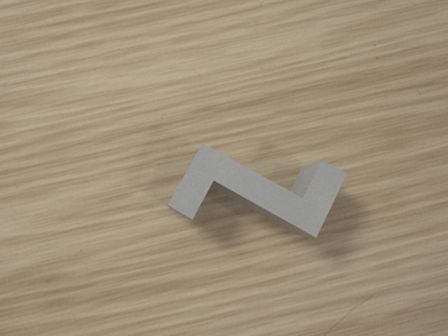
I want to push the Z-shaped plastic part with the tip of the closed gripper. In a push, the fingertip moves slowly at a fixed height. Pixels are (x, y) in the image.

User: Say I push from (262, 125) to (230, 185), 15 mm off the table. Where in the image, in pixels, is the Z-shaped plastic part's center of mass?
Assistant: (251, 191)

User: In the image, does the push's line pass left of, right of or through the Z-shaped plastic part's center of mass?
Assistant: Left of it

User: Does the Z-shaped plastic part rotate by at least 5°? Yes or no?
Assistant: Yes
